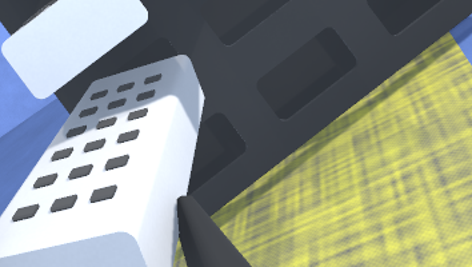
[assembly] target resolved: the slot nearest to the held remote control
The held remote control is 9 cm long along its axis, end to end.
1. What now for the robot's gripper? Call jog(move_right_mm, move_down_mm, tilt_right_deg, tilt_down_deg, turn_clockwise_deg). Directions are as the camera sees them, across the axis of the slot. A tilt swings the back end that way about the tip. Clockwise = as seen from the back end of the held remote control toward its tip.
jog(-0.9, 2.0, 14, -10, -16)
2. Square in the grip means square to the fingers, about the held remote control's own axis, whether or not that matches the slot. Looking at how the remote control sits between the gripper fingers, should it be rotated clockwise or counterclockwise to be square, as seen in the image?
Clockwise
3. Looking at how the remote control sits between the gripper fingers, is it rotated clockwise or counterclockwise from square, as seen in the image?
Counterclockwise
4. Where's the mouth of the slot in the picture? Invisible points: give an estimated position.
(139, 84)
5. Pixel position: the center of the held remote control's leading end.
(146, 92)
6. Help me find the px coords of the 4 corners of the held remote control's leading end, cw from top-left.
(88, 82), (187, 52), (206, 102), (107, 130)
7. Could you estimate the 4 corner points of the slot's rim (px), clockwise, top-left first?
(84, 94), (163, 34), (194, 74), (114, 135)
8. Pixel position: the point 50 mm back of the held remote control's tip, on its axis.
(111, 173)
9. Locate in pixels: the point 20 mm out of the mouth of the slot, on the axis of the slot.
(143, 97)
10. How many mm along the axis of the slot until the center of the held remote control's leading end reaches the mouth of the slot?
Can't tell exactly when looking along the axis: probably 14 to 37 mm. A side view would settle it.
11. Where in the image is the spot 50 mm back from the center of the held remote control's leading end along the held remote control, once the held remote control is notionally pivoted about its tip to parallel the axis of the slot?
(162, 139)
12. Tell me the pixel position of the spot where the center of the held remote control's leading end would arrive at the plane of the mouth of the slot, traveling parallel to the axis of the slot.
(141, 79)
